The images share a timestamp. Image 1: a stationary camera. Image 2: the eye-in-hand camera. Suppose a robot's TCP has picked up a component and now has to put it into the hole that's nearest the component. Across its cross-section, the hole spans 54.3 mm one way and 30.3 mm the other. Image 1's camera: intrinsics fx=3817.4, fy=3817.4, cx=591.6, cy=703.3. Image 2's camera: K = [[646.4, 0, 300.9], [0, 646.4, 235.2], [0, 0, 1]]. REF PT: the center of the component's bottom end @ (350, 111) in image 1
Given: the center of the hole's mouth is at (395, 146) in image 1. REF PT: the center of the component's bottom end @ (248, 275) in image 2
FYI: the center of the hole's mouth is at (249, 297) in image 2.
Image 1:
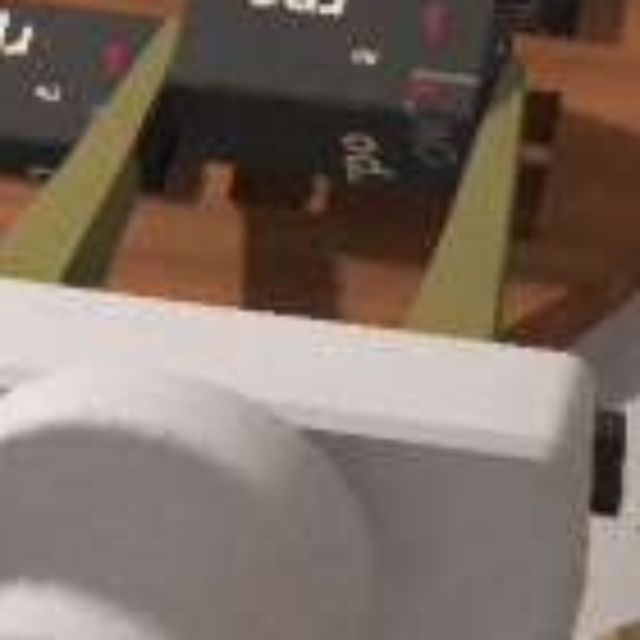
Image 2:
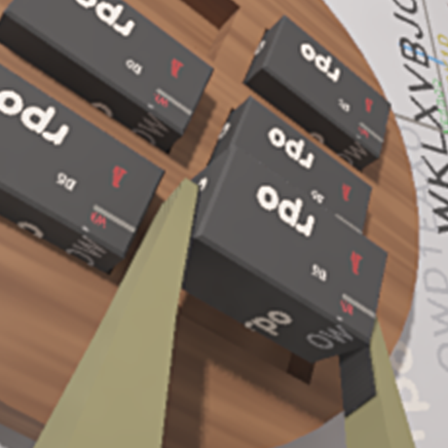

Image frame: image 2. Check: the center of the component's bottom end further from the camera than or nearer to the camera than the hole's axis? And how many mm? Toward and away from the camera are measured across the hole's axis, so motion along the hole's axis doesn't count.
nearer, 4.3 mm

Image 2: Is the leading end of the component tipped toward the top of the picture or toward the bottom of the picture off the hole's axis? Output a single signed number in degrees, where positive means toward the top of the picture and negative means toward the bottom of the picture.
0

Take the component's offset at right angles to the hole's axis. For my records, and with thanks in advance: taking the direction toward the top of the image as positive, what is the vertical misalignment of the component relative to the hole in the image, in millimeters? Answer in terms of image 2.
+5.7 mm

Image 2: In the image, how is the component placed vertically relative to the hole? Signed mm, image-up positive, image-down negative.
+5.7 mm
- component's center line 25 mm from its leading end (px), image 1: (335, 29)
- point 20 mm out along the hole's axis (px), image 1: (385, 83)
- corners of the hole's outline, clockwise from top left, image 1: (261, 55), (563, 92), (533, 240), (225, 201)
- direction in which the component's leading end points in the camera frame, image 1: [0.04, 0.40, 0.91]
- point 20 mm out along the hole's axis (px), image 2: (291, 277)
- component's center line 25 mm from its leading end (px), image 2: (304, 245)
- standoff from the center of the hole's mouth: 9.6 mm
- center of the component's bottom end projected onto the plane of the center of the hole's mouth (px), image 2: (229, 285)
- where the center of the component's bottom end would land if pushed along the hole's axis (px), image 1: (355, 141)
